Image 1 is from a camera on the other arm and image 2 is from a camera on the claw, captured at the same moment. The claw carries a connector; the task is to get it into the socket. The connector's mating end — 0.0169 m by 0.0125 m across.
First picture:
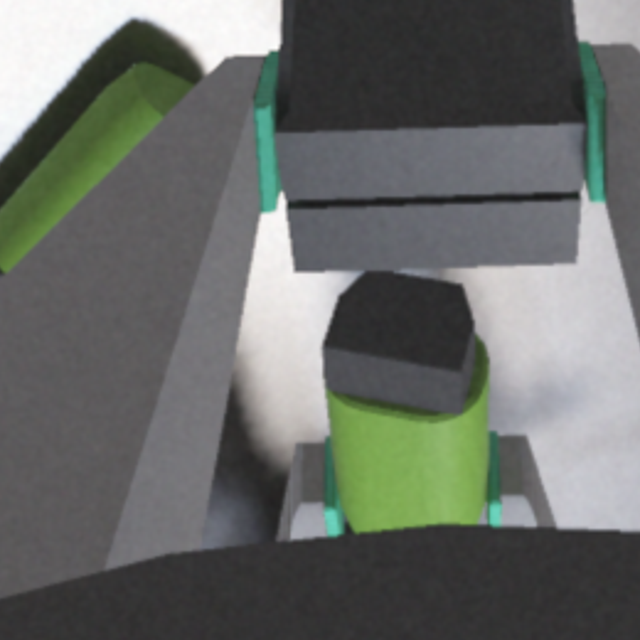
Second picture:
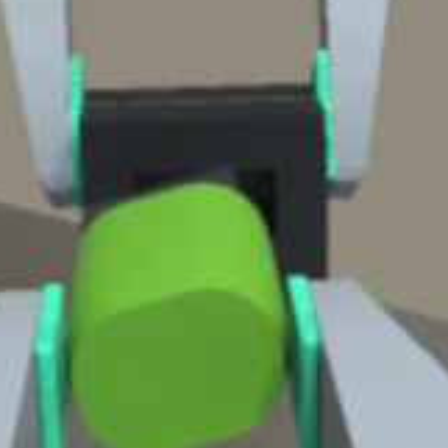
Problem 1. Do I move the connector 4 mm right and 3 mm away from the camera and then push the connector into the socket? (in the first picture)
Not yet. Roll the connector 15° clockwise, as seen from its back end. Then make that move, and push it straight in.
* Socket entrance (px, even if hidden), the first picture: (432, 175)
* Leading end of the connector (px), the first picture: (403, 315)
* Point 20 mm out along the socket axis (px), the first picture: (435, 282)
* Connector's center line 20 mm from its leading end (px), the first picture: (408, 405)
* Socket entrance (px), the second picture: (205, 222)
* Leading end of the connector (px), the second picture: (173, 239)
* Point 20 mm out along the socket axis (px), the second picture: (210, 265)
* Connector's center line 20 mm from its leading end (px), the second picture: (175, 289)
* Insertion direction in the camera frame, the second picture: [-0.05, -0.33, 0.94]
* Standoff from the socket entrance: 22 mm
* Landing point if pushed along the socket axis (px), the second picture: (172, 195)
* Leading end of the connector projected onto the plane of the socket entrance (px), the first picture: (396, 202)
